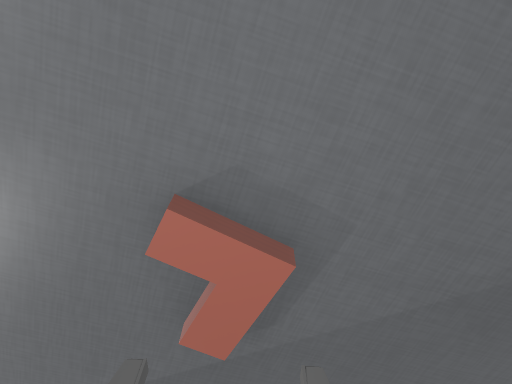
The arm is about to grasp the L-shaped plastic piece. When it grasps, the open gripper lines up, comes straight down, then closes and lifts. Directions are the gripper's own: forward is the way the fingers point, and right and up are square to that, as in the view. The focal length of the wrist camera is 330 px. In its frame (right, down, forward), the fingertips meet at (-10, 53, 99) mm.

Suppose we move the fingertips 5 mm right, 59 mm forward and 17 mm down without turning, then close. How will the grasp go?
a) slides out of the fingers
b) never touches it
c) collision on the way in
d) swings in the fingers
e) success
e

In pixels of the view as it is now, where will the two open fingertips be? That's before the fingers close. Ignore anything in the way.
(198, 276) and (293, 280)

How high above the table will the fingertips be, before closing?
6 mm
